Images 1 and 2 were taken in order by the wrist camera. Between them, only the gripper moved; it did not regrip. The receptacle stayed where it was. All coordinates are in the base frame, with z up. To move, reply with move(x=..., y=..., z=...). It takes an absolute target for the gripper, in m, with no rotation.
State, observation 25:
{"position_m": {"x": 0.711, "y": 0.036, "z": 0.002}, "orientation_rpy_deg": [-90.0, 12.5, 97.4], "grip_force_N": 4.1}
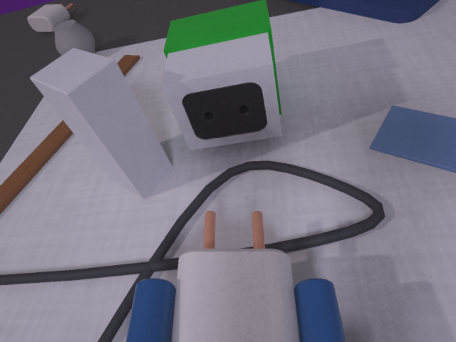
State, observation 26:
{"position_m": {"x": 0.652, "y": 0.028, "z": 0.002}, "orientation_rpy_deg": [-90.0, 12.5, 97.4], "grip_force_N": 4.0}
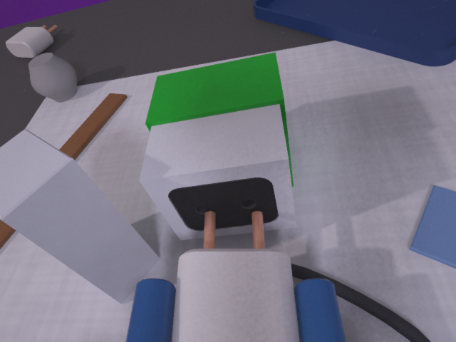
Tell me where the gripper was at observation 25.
{"x": 0.711, "y": 0.036, "z": 0.002}

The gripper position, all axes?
{"x": 0.652, "y": 0.028, "z": 0.002}
